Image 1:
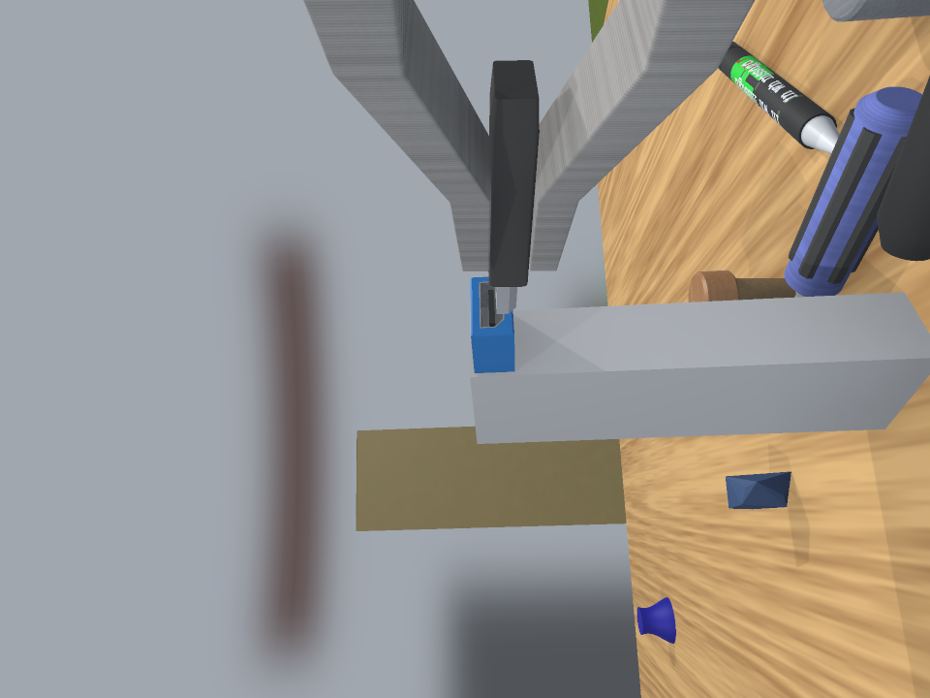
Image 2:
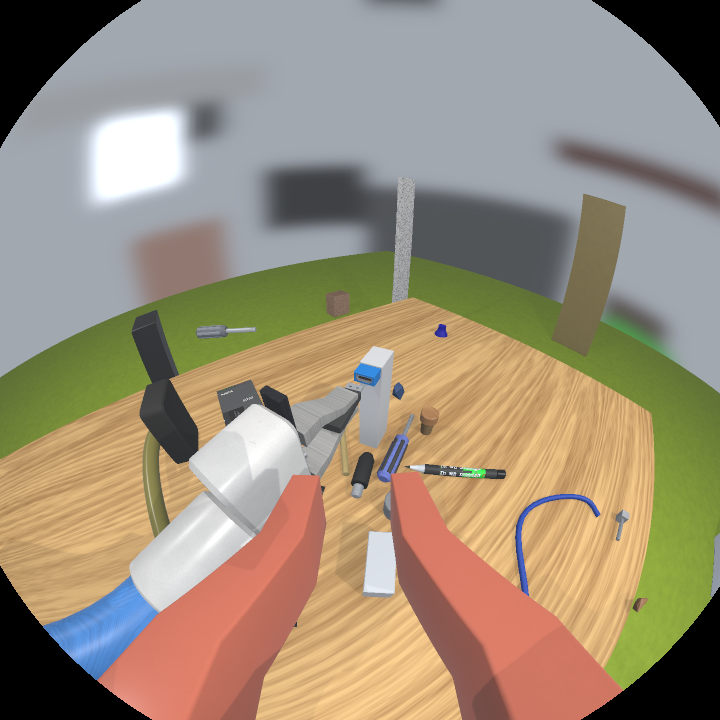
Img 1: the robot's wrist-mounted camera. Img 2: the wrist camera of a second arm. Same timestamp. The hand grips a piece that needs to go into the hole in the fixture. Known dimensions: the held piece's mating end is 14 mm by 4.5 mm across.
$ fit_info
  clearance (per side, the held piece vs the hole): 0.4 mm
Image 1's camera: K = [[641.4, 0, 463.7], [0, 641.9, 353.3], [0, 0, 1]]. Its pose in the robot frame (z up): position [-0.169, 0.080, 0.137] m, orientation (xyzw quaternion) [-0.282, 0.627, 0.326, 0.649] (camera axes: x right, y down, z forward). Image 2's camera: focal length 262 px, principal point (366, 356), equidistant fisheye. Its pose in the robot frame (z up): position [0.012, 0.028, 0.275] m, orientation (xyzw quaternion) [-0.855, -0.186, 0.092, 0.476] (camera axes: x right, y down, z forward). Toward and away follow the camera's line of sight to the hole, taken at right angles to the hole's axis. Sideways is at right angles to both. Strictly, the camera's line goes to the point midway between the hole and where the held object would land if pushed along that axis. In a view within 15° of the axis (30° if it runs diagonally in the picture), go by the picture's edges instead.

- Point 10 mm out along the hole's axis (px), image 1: (489, 274)
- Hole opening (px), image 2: (363, 379)
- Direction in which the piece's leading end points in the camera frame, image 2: [0.34, -0.54, 0.77]
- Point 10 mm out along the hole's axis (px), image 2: (358, 385)

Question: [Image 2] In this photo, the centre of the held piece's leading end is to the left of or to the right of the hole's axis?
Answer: Left

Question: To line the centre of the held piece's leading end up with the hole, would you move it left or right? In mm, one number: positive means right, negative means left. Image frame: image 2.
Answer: 2

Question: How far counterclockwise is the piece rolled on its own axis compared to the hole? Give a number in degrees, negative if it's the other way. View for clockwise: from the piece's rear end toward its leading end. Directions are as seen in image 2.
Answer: 0

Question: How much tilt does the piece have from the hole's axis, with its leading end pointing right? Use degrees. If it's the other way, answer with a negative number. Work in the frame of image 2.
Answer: -5

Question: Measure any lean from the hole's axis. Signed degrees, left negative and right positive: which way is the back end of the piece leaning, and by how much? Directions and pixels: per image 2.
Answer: +5°
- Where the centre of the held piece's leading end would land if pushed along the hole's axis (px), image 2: (359, 381)
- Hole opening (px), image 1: (491, 303)
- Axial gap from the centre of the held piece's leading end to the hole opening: 8 mm
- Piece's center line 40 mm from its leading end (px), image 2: (336, 418)
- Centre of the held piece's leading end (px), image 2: (355, 386)
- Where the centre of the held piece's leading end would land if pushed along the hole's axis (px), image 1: (505, 315)
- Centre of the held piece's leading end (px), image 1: (505, 293)

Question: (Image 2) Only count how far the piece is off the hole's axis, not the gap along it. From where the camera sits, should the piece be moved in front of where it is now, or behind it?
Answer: in front

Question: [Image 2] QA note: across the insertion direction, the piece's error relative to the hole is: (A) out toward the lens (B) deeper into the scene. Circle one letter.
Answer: B
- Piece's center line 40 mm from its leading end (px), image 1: (512, 131)
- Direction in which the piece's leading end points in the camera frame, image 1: [0.01, 0.68, 0.73]

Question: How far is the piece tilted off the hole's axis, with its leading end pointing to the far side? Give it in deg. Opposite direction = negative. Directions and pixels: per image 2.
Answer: -1

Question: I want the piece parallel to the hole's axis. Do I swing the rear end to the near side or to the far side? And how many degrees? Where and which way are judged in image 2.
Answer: Near side, 1°
